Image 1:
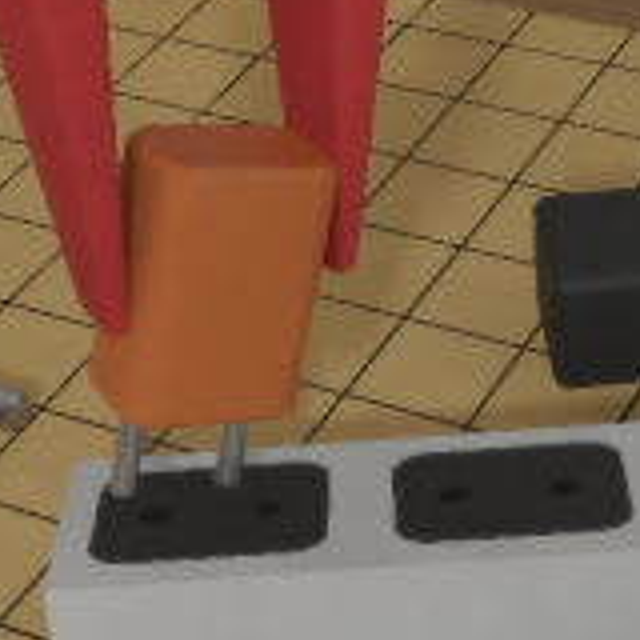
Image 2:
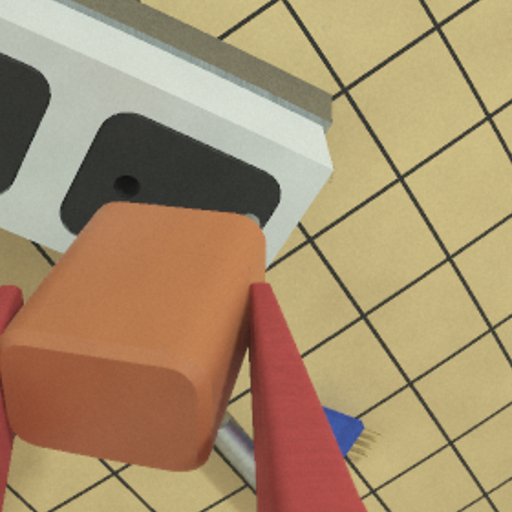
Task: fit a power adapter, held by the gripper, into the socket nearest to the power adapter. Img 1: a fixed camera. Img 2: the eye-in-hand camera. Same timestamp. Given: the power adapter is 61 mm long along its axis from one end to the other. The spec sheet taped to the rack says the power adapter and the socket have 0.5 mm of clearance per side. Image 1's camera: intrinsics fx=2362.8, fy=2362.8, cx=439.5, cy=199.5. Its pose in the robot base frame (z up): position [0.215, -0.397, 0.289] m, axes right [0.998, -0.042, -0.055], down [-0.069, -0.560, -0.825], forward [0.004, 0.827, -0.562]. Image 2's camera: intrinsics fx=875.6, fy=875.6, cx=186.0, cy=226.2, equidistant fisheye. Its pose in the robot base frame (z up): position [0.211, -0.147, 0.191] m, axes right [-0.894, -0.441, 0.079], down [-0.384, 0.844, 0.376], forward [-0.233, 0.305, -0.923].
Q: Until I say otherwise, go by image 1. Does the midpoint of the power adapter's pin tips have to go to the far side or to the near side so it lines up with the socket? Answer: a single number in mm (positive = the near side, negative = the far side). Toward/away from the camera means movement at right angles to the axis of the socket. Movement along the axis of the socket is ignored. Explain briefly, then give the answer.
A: Image 1: tip at (174, 487), socket at (211, 510)
Image 2: tip at (201, 217), socket at (169, 205)
Let g be the gap along the axis, d the offset away from image 1's camera, and s the offset to the right in image 1
s ≈ -5.7 mm
In image 1 it looks 4.5 mm out along the axis: 0.88 g + 0.48 d = 4.5
In image 2 it looks 2.0 mm out along the axis: 0.53 g + 0.82 d - 0.23 s = 2.0
Solving: g = 7.2 mm, d = -3.8 mm
So: -3.8
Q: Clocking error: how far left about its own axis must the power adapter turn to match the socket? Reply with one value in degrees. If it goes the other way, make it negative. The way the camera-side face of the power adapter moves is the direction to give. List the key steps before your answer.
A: Across its tip, its midline runs from (110, 493) to (237, 481)
Matched to the socket, that would run from (105, 476) to (244, 498)
So it's rolled about 28° right
So: 28
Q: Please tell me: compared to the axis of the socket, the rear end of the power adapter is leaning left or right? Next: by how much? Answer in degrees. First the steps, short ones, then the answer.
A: Tip at (174, 487)
50 mm back along its center line: (223, 211)
If it were straight, that would be at (141, 208)
The difference has a component of 80.7 px right
At about 6.35 px/mm, that's 80.7 / 6.35 = 12.7 mm
Its rear end leans asin(12.7 / 50) = 15° that way, so its tip points left
So: 15° right
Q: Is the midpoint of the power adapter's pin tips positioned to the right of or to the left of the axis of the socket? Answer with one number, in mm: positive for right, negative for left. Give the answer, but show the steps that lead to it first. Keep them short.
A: Tip at (174, 487), socket at (211, 510)
Gap along the axis ≈ 7.4 mm
Pushed straight in, it lands at (179, 526)
Its miss has a component of 34.0 px left
Scale that way ≈ 6.0 px/mm
Offset = 34.0 / 6.0 = 5.7 mm
So: -5.7
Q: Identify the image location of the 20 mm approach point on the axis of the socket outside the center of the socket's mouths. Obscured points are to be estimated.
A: (200, 404)
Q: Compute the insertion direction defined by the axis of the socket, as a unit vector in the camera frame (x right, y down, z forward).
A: [0.06, 0.93, 0.37]
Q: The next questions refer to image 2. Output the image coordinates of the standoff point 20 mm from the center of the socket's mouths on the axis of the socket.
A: (165, 262)
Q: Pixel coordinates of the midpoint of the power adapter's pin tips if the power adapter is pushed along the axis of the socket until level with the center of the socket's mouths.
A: (201, 197)
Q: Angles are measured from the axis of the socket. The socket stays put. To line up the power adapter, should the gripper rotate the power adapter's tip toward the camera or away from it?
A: Rotate the tip 5° toward the camera.
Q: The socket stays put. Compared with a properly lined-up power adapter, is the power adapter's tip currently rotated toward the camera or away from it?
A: The tip is rotated 5° away from the camera.
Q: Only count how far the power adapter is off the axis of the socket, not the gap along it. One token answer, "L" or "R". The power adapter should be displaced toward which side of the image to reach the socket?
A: L
